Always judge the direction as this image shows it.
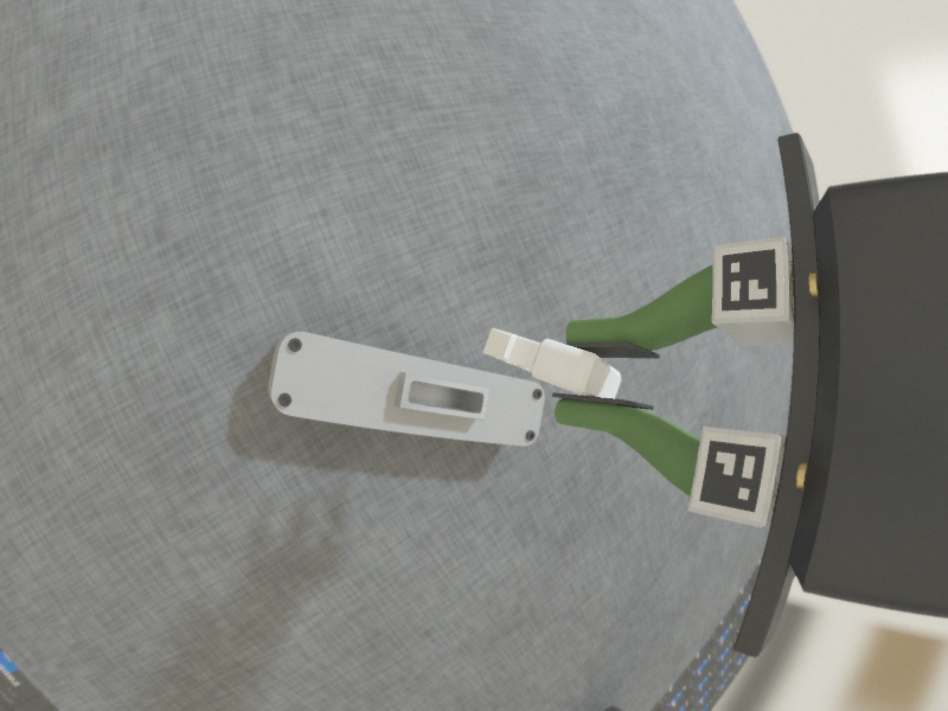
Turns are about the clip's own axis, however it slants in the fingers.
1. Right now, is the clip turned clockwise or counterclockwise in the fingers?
clockwise

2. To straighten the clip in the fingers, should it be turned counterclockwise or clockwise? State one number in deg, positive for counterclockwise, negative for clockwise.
2
